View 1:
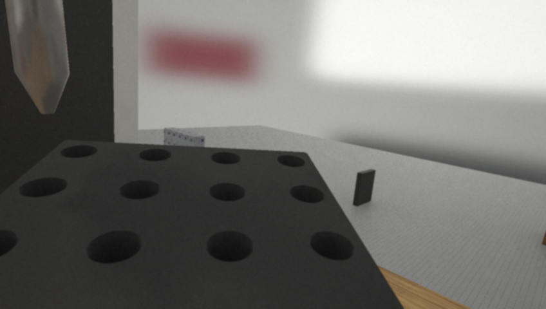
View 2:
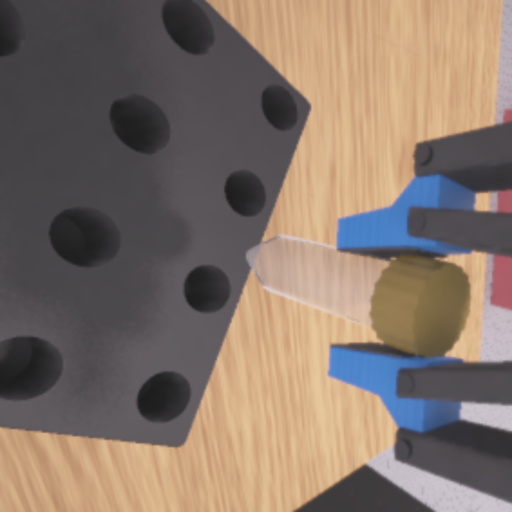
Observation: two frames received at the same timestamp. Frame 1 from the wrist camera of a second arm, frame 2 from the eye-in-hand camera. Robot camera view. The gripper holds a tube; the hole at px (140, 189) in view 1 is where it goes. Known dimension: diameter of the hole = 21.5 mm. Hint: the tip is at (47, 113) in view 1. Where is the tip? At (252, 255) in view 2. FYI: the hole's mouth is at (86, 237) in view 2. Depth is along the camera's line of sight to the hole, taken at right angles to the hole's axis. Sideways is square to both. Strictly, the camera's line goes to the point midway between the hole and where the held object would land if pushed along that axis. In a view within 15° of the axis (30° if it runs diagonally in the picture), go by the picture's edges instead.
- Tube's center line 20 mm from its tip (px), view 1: (42, 68)
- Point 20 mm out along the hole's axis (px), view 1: (138, 156)
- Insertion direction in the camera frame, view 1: [-0.12, 0.92, 0.38]
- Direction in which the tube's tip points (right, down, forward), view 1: [-0.04, 0.97, 0.23]
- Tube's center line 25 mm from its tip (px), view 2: (294, 268)
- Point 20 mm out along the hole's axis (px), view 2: (108, 235)
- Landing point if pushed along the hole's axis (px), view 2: (191, 256)
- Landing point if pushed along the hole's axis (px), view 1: (60, 196)

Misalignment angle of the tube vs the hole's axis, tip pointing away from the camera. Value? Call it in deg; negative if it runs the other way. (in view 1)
-10

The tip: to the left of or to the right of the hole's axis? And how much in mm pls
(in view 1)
37.5 mm left

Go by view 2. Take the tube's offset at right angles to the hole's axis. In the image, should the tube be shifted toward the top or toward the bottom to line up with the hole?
Toward the top

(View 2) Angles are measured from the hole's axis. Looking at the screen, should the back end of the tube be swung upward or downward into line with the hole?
upward

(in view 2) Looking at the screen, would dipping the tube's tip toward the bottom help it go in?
Yes
